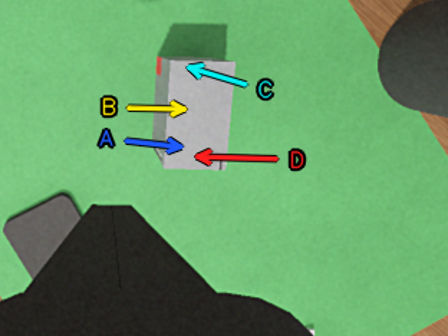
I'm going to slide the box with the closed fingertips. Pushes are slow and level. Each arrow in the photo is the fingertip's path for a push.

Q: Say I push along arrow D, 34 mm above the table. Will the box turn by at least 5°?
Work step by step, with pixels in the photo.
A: The push goes from [276, 158] to [197, 156].
In the photo, it goes mostly left.
The center of mass is at [188, 109].
The push's line passes below the center of mass.
Pushing left, below the center of mass, turns it clockwise.
Answer: Yes.
